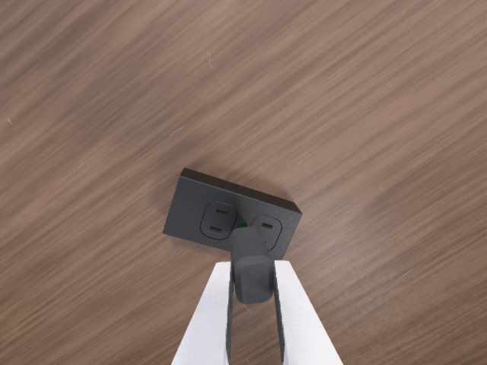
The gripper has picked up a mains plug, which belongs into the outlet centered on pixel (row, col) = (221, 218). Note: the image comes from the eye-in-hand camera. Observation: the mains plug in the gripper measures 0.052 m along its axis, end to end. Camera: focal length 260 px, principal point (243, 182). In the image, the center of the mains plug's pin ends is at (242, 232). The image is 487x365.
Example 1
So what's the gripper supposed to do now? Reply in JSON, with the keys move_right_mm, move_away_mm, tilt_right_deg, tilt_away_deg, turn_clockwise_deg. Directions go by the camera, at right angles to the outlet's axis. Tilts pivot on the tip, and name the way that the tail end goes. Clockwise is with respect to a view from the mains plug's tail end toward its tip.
{"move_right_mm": -14.8, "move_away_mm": -8.7, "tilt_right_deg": -3, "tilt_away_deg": 0, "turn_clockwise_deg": 23}
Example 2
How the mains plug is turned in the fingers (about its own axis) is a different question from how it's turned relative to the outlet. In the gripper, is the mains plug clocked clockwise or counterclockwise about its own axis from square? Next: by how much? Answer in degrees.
counterclockwise, 1°
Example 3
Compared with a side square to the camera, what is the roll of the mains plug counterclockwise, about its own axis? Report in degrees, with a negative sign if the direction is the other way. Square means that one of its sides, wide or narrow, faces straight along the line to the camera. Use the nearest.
-10
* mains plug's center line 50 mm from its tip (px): (254, 281)
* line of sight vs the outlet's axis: 25°
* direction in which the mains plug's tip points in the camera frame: [-0.12, -0.29, 0.95]
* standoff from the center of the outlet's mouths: 0.1 cm
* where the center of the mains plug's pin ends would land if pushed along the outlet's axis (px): (241, 231)
